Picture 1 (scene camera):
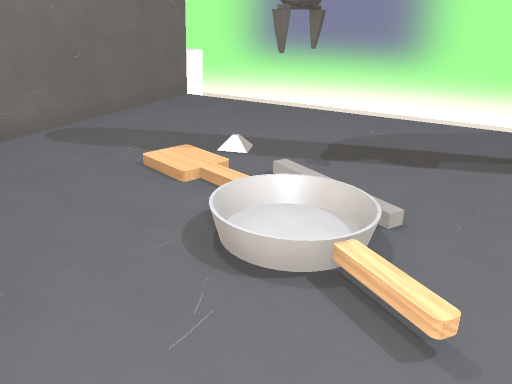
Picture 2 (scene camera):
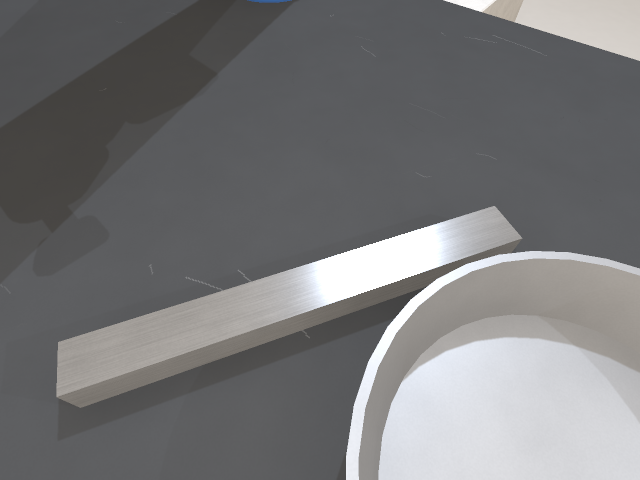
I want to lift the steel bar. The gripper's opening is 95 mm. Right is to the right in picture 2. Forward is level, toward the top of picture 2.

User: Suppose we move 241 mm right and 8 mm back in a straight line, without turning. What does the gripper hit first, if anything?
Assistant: Nothing
